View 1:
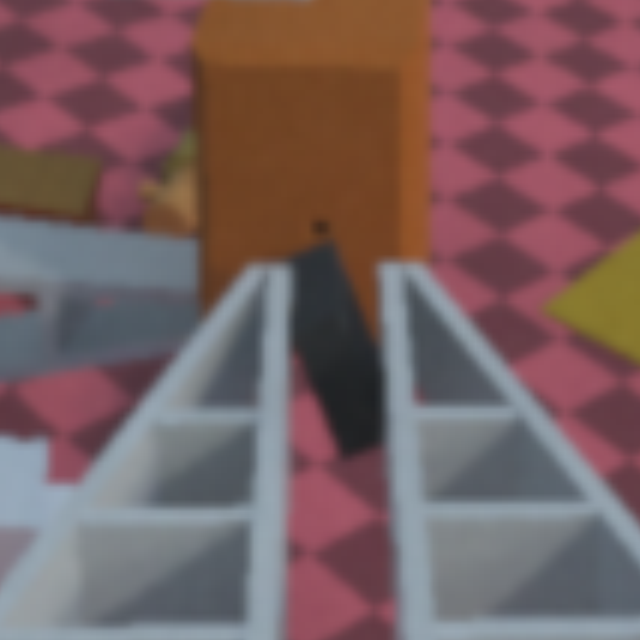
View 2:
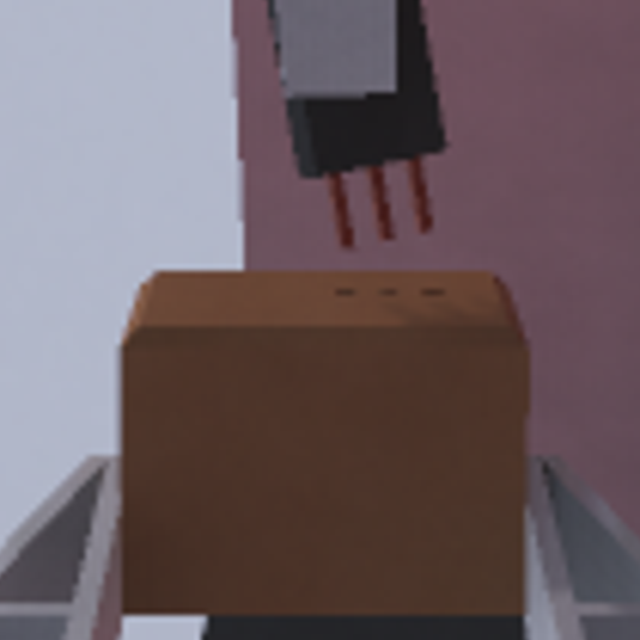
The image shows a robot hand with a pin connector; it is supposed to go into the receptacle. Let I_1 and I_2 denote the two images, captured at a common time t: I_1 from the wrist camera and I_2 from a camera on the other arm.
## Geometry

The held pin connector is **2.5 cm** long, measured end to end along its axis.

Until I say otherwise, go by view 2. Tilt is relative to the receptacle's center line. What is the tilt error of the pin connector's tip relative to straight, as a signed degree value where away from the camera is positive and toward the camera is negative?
-7°

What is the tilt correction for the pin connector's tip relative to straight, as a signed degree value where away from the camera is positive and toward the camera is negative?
+7°

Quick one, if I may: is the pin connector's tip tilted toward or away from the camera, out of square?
Toward

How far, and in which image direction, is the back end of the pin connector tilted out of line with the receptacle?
10° to the left

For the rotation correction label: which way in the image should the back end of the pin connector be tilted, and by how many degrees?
Right, 10°

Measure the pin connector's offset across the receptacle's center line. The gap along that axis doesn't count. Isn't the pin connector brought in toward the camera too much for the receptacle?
No
